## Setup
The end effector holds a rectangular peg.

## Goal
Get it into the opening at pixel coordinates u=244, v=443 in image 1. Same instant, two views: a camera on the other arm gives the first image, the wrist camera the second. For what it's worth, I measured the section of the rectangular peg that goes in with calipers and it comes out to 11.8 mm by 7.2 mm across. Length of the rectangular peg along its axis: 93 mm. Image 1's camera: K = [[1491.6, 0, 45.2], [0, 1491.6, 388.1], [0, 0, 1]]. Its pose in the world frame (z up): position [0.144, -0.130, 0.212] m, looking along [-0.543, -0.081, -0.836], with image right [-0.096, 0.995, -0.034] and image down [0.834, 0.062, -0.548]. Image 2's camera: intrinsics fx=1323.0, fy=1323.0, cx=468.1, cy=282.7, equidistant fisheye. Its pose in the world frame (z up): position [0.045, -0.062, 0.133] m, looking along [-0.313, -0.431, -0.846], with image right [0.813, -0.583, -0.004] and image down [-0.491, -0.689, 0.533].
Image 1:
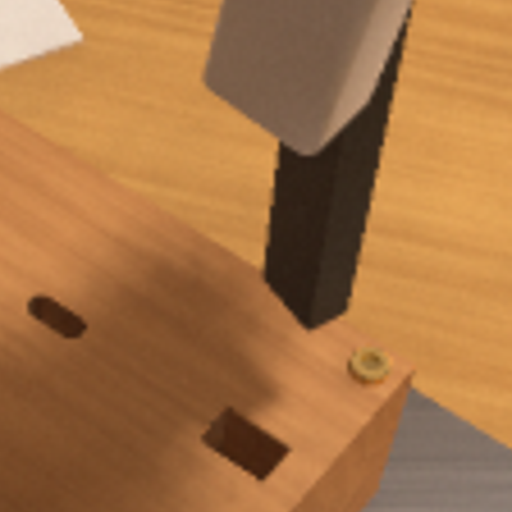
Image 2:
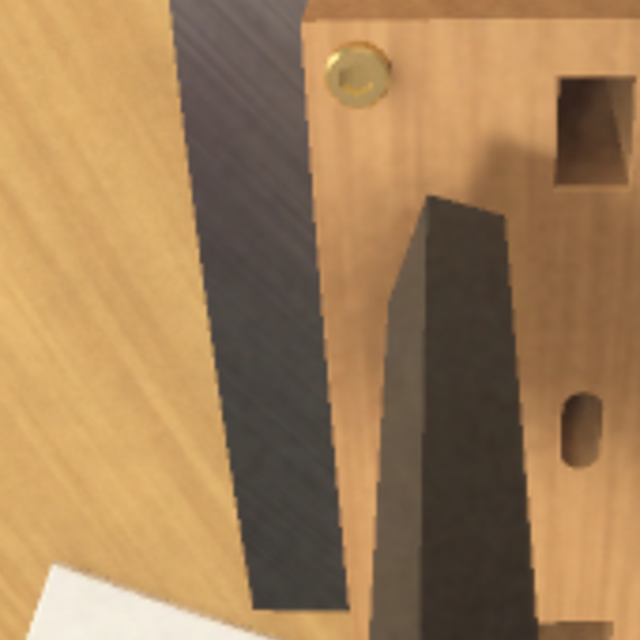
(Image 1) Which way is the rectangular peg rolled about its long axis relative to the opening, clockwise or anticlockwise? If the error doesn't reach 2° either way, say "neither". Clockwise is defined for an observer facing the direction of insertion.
Clockwise
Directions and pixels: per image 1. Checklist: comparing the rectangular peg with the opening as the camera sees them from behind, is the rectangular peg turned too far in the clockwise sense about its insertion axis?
Yes
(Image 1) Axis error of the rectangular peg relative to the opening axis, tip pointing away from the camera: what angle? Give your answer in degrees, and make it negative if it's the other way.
1.0
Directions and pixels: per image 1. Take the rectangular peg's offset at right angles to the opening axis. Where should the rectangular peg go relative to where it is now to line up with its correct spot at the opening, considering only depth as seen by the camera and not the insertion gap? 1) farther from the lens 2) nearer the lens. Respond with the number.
2
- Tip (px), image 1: x=304, y=295
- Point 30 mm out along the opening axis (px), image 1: x=260, y=332
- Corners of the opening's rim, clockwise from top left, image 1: x=227, y=405, x=291, y=448, x=261, y=482, x=197, y=438
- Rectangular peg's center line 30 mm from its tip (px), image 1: x=326, y=162
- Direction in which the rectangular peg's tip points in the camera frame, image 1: [0.05, 0.53, 0.84]
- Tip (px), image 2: x=445, y=259
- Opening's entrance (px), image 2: x=595, y=133
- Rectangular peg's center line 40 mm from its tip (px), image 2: x=447, y=579
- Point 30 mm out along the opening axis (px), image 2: x=623, y=290
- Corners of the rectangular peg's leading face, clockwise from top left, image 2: x=427, y=193, x=505, y=215, x=462, y=322, x=388, y=302
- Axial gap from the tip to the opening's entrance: 22 mm
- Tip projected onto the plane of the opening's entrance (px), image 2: x=449, y=152
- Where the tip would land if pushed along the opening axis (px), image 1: x=289, y=374
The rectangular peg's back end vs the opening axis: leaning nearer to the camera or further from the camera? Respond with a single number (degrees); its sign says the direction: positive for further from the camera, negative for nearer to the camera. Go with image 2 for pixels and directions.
0.1
